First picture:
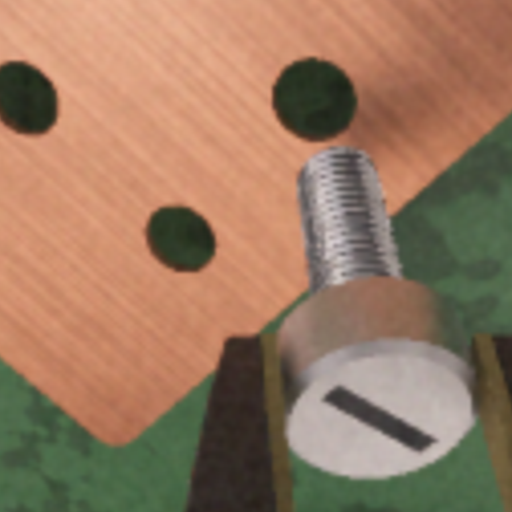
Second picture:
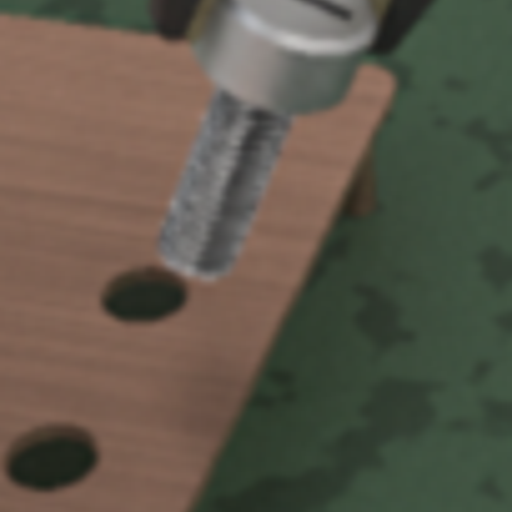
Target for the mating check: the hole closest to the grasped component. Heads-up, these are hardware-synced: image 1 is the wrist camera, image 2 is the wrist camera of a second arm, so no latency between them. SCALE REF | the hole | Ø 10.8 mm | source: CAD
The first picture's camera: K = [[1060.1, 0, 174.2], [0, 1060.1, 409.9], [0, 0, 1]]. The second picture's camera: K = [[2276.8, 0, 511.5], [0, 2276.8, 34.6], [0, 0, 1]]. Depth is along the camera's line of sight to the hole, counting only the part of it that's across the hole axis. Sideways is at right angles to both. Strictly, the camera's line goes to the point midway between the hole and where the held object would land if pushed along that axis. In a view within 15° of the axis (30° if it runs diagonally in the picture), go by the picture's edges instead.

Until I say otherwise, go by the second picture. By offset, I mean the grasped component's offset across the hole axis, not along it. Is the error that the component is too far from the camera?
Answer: No
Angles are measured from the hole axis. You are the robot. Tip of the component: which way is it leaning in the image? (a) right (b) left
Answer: b
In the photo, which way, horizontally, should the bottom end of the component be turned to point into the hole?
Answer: Right
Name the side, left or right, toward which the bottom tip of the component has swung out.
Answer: left
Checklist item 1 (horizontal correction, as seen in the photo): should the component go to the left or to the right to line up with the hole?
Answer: Left
